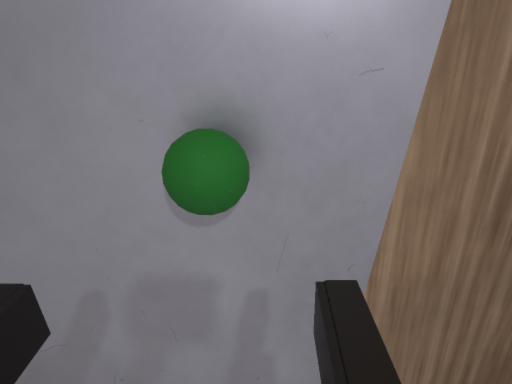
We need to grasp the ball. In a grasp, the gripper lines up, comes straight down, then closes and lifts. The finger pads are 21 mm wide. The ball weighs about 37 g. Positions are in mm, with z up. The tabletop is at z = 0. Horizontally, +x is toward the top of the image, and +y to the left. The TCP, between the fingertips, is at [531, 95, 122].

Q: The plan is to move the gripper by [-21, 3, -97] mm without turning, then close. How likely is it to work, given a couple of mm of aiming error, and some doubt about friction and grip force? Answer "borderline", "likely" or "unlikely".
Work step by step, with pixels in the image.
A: Open fingertips: [145, 215] and [286, 212]
Their height above the table: 25 mm
Way in: clear.
The fingers overlap it by 17 mm from their tips.
They meet a corner or a slope.
That's too steep for friction to hold.
Answer: unlikely
